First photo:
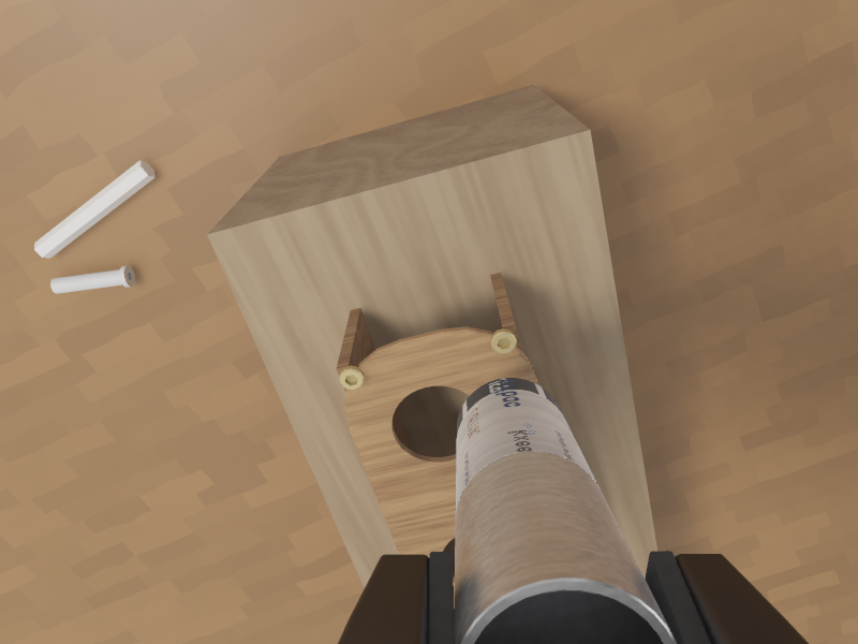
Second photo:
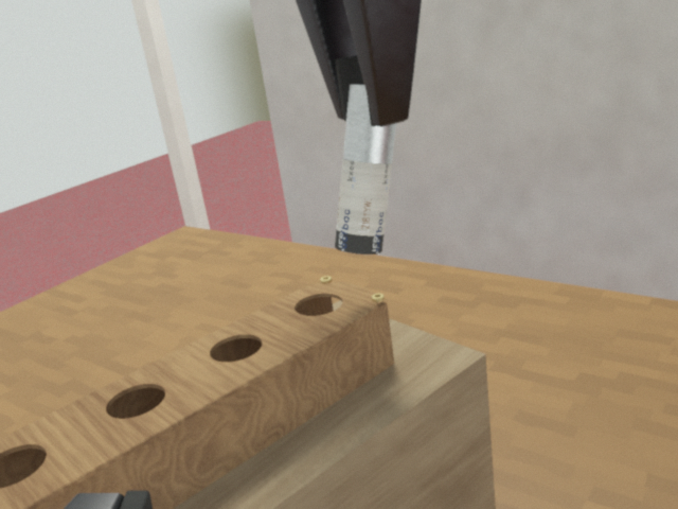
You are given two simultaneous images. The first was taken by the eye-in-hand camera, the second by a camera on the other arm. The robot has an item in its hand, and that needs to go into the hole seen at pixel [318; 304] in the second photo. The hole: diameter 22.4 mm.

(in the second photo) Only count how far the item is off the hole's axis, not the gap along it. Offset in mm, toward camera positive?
5.6 mm
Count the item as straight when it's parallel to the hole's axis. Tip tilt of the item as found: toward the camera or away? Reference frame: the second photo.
As found, the tip is tilted 9° toward the camera.
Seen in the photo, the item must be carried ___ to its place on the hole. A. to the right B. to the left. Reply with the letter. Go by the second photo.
B
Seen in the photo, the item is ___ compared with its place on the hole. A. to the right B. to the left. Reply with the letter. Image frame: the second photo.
A
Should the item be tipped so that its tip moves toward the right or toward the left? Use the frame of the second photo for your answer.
Its tip should move toward the right.
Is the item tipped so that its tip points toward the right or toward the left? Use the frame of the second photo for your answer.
Its tip points toward the left.
